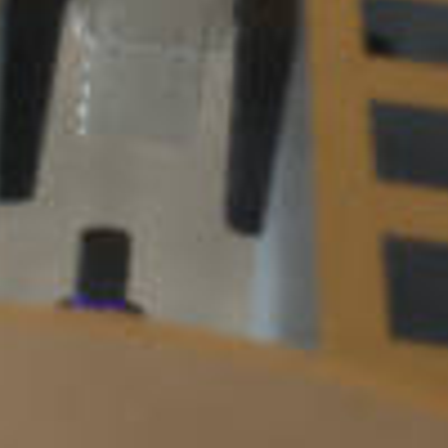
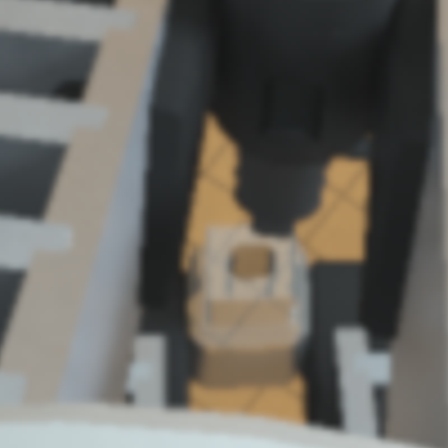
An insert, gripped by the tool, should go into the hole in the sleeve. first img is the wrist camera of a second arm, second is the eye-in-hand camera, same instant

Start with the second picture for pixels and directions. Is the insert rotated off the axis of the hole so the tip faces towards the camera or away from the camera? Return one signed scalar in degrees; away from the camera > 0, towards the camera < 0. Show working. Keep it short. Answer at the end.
If it were straight, the insert would be seen about 18° from end-on
It's seen about 16° from end-on
Its back end leans 18 - 16 = 2° towards the camera, so its tip points away from the camera
Final answer: +2
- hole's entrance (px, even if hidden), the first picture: (140, 109)
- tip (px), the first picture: (106, 238)
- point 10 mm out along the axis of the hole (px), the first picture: (126, 224)
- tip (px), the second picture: (273, 223)
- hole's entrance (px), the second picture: (251, 261)
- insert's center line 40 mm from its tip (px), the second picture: (302, 28)
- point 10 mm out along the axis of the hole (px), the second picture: (255, 222)
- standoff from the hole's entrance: 11.1 mm
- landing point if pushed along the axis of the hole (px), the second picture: (267, 266)
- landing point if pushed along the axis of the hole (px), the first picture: (120, 110)
